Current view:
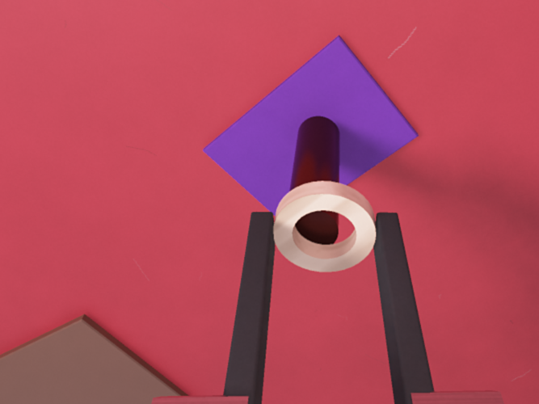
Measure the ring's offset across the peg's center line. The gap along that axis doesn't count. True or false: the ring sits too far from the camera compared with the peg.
False

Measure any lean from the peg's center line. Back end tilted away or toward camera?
away

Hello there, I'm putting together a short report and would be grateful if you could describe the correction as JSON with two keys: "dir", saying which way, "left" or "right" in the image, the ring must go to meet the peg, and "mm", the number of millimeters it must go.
{"dir": "left", "mm": 3.4}

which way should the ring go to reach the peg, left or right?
left
